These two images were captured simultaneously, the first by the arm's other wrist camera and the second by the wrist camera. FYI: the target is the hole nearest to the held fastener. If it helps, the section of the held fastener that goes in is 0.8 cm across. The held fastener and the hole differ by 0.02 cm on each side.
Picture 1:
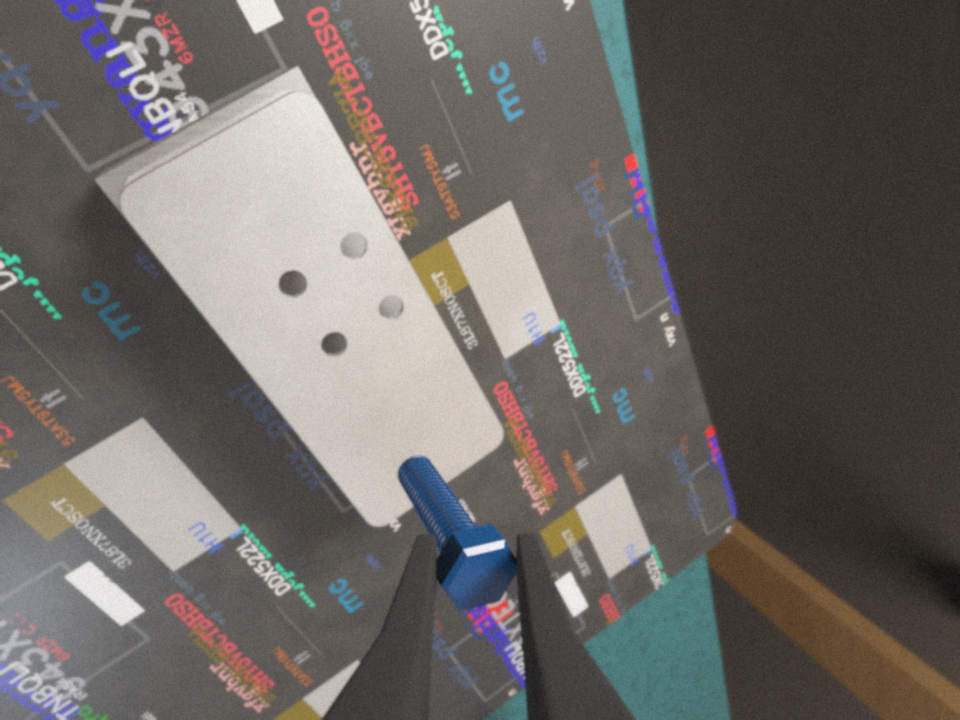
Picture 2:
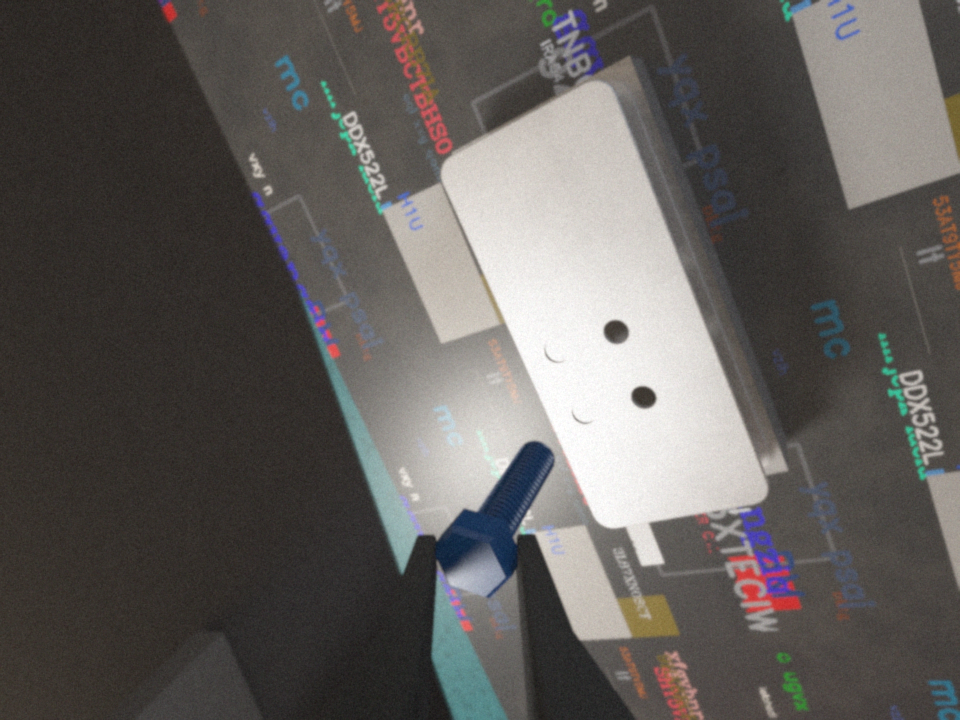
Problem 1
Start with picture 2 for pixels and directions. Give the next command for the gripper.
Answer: It's lined up and straight, so guide it straight in.
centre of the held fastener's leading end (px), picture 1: (414, 471)
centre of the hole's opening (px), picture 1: (334, 344)
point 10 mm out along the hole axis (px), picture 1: (341, 355)
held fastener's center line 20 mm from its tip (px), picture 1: (449, 524)
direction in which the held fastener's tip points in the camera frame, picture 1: [-0.40, -0.35, 0.85]
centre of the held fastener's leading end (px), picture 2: (537, 456)
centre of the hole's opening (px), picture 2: (616, 332)
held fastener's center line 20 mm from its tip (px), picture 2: (503, 510)
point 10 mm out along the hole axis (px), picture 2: (609, 342)
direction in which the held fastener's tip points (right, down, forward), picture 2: [0.38, -0.36, 0.85]
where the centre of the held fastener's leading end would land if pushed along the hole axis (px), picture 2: (616, 332)
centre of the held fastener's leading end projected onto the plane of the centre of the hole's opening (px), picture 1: (334, 344)
